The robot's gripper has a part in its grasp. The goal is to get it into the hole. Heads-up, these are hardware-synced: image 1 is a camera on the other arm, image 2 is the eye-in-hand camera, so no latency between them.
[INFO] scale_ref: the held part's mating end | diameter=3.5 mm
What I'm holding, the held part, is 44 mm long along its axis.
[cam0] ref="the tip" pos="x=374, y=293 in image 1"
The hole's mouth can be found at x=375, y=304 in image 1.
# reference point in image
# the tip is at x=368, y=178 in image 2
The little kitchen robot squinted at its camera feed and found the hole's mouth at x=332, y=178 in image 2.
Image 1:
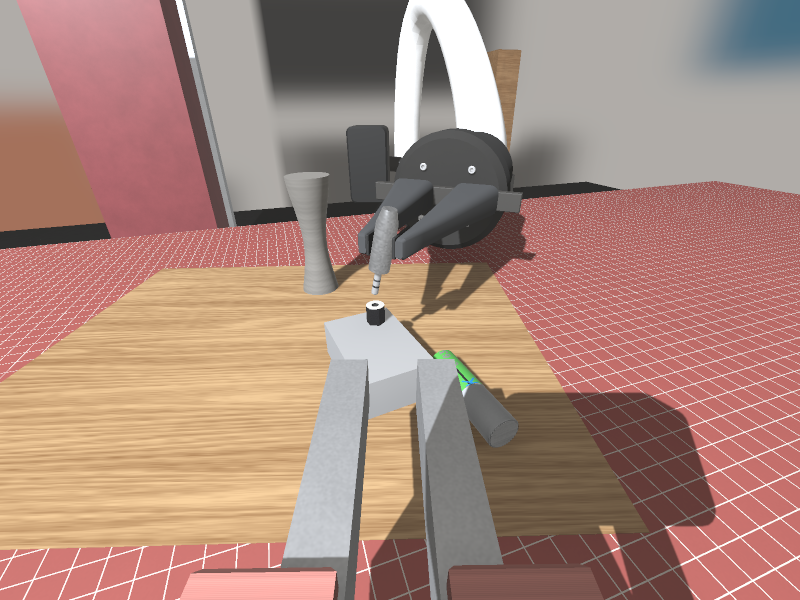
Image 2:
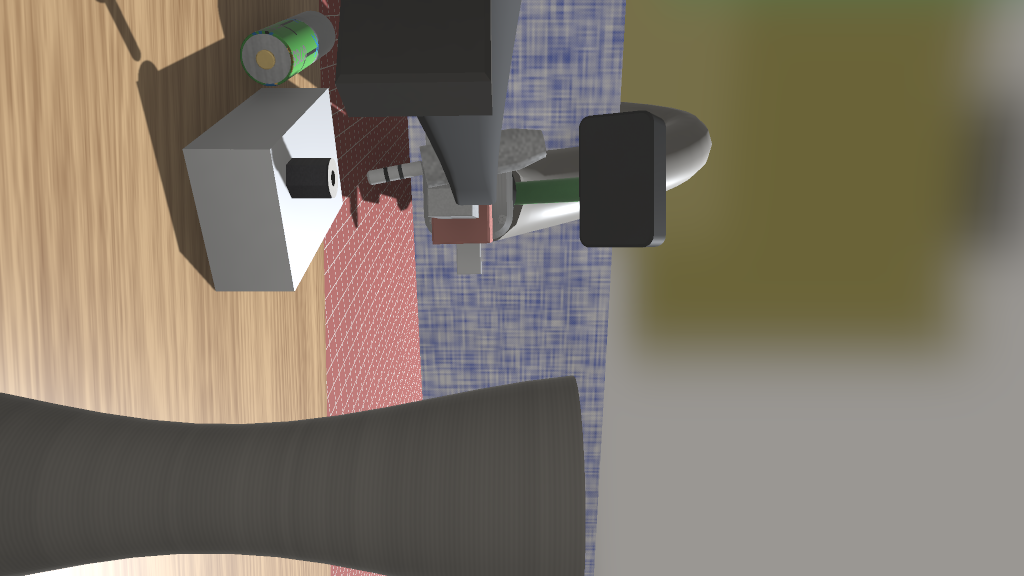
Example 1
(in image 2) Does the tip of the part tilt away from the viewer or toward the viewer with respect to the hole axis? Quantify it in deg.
5.2° toward

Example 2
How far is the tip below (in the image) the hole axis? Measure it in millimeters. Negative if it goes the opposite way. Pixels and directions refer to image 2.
0.0

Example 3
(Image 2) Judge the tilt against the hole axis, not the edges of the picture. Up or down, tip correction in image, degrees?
Up 11.3°

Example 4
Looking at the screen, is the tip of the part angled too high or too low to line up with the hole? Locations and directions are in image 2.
Too low

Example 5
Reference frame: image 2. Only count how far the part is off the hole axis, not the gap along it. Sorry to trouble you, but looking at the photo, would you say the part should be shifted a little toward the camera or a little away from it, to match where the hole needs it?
toward

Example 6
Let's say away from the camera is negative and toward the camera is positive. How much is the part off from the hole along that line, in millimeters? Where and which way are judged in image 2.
-2.7 mm
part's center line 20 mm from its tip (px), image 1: x=381, y=258
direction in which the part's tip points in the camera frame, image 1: [-0.19, 0.83, 0.52]
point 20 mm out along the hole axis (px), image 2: x=415, y=178
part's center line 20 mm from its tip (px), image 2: x=447, y=162
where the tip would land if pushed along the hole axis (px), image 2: x=335, y=178
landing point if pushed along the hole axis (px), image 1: x=375, y=307
